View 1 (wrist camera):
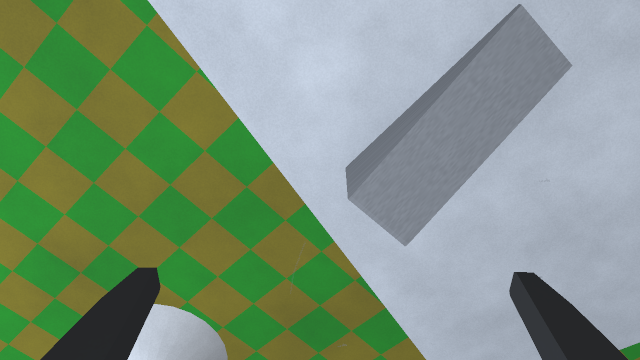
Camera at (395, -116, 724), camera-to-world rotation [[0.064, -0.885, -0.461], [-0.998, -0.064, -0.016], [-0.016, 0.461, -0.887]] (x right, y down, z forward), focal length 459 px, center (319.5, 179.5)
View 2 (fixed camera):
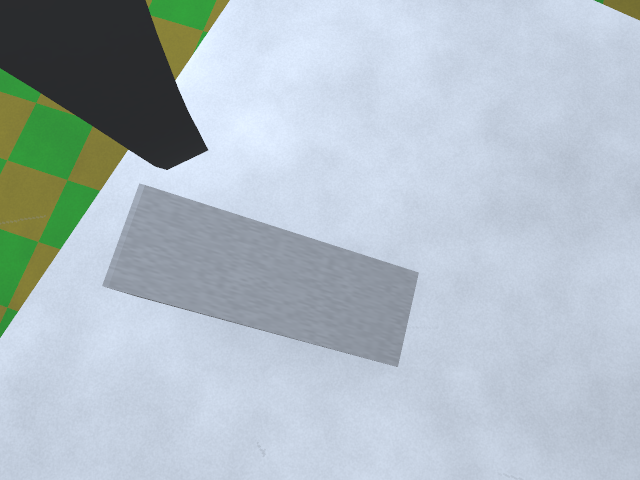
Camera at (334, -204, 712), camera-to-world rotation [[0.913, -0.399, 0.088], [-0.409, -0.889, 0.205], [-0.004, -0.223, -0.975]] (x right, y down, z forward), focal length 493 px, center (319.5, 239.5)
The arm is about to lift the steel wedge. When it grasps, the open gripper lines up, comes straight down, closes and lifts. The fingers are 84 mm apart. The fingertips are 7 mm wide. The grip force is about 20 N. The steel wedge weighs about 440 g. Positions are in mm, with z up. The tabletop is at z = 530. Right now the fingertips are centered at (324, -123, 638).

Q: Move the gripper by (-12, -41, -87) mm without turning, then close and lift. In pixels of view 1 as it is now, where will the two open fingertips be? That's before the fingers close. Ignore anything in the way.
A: (327, 171) and (528, 172)

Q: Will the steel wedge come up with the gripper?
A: No

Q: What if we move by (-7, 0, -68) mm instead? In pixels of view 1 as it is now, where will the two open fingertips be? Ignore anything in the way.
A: (219, 174) and (442, 176)

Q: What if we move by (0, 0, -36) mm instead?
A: (196, 202) and (470, 204)
